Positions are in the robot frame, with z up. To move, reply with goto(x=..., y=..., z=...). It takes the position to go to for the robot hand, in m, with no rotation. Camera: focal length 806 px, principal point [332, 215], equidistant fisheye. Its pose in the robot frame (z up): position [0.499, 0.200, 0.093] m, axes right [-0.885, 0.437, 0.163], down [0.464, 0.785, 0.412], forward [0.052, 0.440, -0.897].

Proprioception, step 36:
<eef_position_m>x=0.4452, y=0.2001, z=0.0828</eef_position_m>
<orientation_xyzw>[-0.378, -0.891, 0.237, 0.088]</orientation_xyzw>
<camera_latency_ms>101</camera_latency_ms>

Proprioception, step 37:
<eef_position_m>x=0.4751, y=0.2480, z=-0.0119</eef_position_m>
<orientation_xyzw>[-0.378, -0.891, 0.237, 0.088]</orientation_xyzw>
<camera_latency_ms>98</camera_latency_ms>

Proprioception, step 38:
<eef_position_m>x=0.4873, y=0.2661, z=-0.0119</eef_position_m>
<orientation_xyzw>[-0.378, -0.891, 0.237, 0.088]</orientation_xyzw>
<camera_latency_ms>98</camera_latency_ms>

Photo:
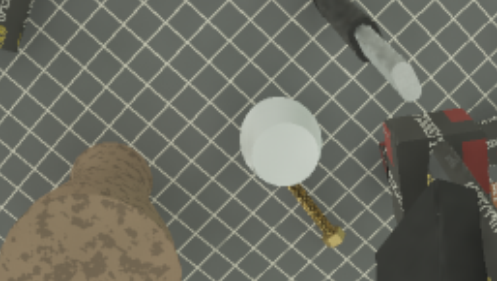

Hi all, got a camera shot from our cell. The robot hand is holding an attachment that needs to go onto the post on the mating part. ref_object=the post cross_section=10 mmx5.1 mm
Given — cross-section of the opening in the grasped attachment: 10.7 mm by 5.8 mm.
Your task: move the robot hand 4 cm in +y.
goto(x=0.4873, y=0.3061, z=-0.0119)

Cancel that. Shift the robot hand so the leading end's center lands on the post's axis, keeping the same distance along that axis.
goto(x=0.4809, y=0.2599, z=-0.0119)
